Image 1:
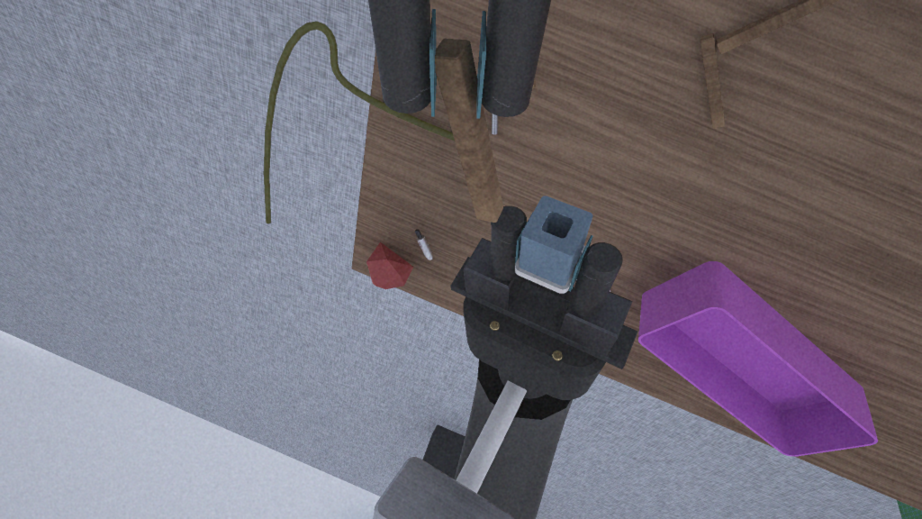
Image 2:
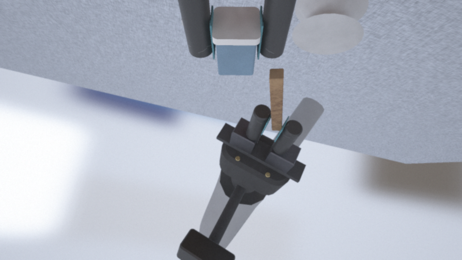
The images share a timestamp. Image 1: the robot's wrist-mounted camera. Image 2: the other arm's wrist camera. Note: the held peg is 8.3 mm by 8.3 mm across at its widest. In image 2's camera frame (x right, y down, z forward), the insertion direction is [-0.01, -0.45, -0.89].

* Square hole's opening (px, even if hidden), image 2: [236, 61]
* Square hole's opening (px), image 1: [557, 224]
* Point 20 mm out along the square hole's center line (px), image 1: [564, 191]
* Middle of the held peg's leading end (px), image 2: [276, 73]
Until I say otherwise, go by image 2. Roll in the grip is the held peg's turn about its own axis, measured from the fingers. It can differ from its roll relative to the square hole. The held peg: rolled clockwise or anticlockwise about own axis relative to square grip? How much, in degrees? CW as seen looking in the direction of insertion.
Clockwise, 23°
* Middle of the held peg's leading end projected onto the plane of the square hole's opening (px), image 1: [490, 215]
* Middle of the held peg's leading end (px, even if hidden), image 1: [490, 212]
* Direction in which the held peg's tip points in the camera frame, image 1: [0.20, 0.55, 0.81]
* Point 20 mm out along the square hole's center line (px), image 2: [235, 82]
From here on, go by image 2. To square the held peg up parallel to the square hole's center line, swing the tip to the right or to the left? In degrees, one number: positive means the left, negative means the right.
-9
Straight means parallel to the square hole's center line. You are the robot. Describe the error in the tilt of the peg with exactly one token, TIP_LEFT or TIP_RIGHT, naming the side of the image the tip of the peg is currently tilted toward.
TIP_LEFT
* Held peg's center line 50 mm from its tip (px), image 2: [276, 115]
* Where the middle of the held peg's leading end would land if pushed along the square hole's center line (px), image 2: [277, 71]
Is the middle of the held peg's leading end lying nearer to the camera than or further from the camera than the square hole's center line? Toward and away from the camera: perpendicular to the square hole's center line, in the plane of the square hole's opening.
Nearer
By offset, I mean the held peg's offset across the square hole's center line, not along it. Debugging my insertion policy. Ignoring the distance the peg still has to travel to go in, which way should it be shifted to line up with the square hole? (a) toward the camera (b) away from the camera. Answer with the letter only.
b
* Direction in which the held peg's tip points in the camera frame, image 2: [-0.17, -0.45, -0.88]
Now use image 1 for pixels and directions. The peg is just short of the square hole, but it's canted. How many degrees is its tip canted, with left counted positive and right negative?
-9°
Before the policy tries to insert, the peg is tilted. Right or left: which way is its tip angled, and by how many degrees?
Right, 9 degrees
